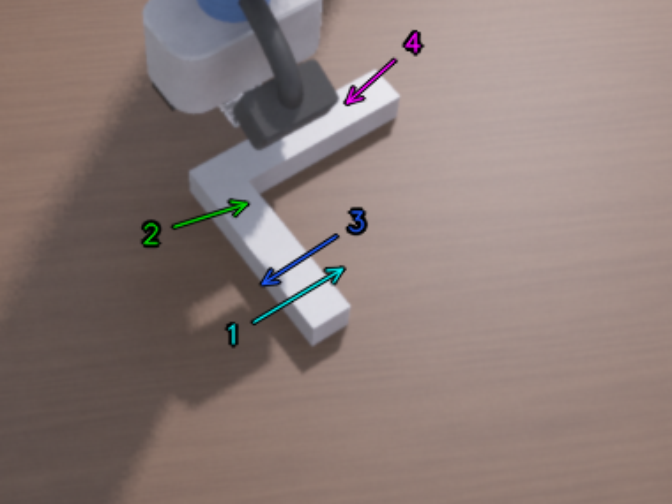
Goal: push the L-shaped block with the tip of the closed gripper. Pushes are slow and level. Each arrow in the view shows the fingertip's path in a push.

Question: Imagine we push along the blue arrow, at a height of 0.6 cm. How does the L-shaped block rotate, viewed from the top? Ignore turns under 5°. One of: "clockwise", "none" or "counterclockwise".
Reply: clockwise
